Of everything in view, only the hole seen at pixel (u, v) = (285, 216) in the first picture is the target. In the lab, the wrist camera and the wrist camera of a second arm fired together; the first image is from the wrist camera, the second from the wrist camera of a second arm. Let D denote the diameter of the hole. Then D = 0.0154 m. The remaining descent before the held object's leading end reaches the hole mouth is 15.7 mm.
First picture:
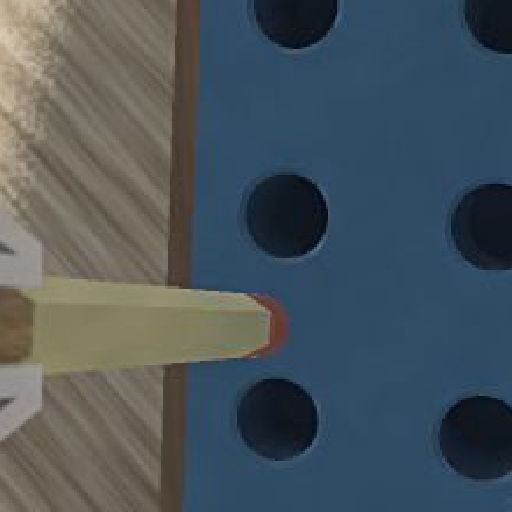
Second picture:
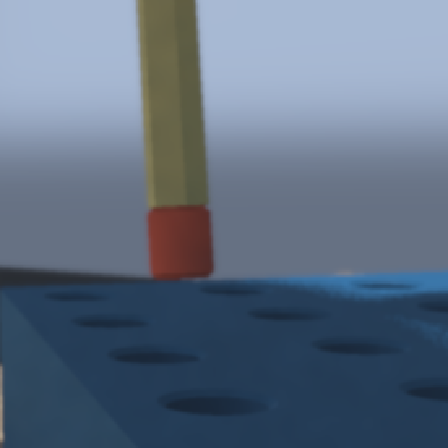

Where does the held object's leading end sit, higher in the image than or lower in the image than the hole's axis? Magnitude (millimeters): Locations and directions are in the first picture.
Lower, 18.1 mm
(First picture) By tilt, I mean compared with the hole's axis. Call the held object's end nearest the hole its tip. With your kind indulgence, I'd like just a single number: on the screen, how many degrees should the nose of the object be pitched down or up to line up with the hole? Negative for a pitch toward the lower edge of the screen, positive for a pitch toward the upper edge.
+6°
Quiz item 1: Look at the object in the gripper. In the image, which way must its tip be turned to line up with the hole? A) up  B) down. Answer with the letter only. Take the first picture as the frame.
A
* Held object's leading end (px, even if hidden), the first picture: [260, 325]
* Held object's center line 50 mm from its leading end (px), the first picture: [167, 325]
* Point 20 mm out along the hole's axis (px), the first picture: [257, 220]
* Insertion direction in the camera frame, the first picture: [0.25, -0.11, 0.96]
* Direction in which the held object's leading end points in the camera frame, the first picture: [0.25, 0.00, 0.97]
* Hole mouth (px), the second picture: [156, 354]
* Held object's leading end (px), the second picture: [182, 278]
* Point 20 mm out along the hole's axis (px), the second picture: [153, 241]
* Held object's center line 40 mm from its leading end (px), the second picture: [168, 36]
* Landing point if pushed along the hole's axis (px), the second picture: [184, 374]
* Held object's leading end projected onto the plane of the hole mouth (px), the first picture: [282, 316]
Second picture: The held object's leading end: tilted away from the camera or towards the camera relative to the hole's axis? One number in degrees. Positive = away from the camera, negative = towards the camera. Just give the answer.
-6
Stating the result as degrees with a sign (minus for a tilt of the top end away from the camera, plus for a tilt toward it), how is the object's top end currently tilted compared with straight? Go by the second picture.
-6°
